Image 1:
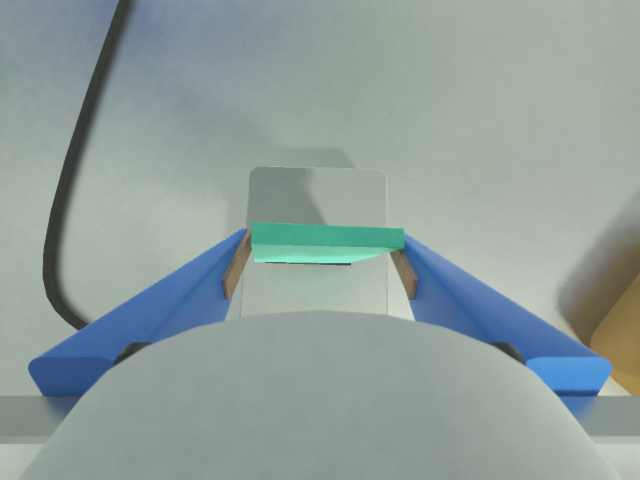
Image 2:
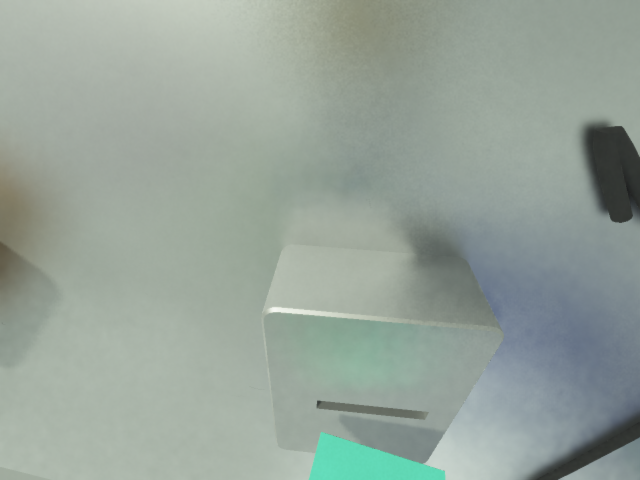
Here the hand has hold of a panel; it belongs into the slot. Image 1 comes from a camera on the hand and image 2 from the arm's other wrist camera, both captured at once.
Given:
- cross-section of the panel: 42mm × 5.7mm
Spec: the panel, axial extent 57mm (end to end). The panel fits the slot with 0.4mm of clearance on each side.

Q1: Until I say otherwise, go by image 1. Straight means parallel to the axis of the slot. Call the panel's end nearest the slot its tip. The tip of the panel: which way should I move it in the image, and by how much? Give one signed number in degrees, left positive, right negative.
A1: -11°
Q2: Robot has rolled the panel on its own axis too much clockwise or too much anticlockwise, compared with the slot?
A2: anticlockwise
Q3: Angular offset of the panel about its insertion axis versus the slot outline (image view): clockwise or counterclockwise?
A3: counterclockwise
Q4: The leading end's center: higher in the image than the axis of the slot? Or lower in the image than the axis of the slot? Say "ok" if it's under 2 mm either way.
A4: ok
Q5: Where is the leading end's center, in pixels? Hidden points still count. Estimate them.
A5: x=302, y=256
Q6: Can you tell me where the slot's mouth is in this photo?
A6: x=308, y=257
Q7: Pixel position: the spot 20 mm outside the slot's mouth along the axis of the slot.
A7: x=306, y=253
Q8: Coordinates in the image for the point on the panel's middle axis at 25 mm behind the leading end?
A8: x=312, y=249
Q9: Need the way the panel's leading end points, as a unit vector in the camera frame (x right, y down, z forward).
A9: [-0.19, 0.15, 0.97]
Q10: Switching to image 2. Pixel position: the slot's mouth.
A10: x=371, y=410
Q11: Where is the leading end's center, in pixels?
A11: x=379, y=453
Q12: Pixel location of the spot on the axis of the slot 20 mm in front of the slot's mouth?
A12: x=374, y=472
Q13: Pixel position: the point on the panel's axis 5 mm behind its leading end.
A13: x=377, y=470
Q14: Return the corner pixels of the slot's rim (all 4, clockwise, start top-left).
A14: x=316, y=400, x=429, y=412, x=425, y=419, x=316, y=408
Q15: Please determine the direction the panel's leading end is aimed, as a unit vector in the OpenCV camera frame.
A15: [0.28, -0.55, 0.79]
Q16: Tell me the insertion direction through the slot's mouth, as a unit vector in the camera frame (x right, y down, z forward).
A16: [0.08, -0.57, 0.81]
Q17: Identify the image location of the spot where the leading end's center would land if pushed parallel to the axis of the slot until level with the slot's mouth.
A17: x=376, y=409
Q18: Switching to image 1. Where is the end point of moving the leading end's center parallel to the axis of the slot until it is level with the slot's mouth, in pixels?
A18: x=304, y=259
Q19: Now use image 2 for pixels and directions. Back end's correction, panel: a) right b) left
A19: a
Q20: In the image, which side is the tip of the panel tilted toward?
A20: Right
